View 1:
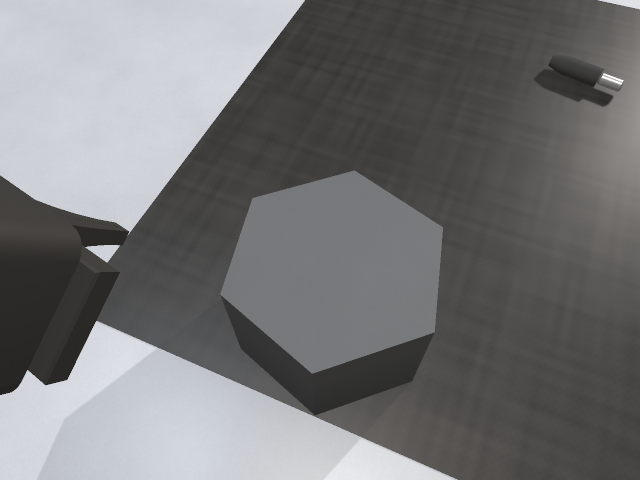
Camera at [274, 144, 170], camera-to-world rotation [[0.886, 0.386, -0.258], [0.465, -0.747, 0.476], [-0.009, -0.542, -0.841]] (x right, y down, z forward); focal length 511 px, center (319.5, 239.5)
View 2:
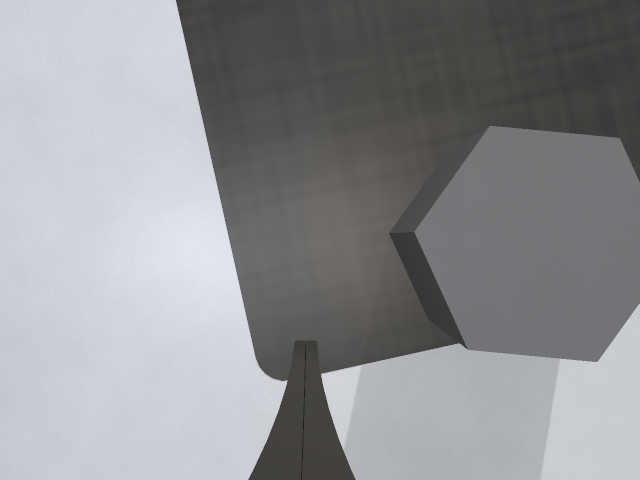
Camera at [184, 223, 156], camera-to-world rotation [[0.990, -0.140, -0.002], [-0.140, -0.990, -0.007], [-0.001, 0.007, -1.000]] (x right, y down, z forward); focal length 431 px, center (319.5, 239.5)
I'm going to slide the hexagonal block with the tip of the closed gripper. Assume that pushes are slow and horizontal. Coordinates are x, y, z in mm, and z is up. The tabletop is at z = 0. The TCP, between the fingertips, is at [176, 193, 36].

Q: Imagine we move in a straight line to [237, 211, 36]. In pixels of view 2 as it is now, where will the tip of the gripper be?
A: [512, 252]

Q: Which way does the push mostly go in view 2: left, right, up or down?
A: right

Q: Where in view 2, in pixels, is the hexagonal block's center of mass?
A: [508, 243]

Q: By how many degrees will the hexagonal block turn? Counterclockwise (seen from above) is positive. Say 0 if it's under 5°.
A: 0

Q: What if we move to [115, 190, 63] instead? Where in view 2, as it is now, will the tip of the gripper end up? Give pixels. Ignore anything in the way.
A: [23, 431]
